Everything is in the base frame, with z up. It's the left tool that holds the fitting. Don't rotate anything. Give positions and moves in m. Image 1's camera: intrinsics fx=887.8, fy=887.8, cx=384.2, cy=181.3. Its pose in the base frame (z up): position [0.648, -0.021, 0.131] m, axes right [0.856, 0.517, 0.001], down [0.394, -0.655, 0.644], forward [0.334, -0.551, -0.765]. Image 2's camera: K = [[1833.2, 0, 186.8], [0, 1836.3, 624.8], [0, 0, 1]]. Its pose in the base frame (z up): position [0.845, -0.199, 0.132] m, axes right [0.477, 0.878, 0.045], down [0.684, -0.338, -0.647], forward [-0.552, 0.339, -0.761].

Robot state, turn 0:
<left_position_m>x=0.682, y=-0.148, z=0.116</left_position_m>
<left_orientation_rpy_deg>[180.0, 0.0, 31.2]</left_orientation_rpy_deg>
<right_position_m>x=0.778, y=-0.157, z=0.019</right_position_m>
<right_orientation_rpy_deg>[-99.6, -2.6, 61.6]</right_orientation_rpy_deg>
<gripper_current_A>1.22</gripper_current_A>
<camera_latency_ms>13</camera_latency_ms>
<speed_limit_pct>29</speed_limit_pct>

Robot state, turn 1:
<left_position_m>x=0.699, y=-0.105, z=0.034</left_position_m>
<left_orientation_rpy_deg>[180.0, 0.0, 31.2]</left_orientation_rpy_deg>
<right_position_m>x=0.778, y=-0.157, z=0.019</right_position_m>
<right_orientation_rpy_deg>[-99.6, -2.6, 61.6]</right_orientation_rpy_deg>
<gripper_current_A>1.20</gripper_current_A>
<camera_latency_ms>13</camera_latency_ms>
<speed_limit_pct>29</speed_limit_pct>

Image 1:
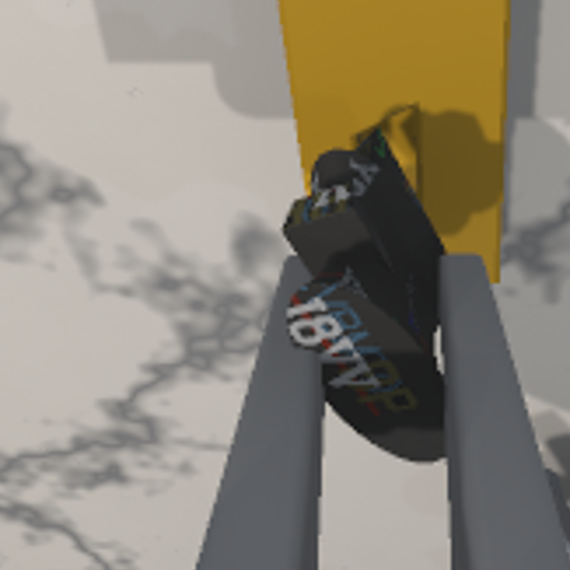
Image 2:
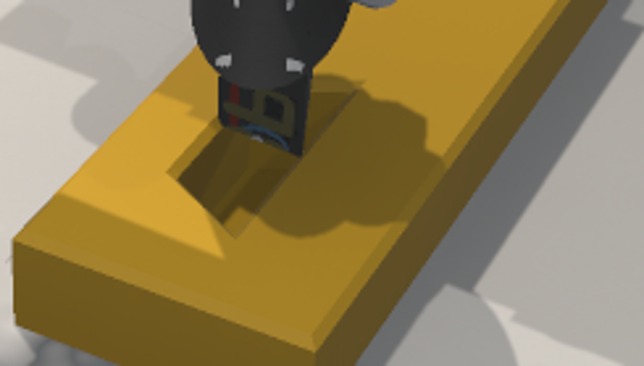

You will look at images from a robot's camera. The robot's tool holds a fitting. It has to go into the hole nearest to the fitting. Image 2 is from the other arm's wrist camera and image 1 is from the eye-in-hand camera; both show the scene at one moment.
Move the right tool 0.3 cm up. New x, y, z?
x=0.778, y=-0.157, z=0.022

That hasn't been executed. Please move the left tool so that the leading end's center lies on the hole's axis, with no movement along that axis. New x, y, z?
x=0.700, y=-0.107, z=0.034

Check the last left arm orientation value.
[180.0, 0.0, 31.2]
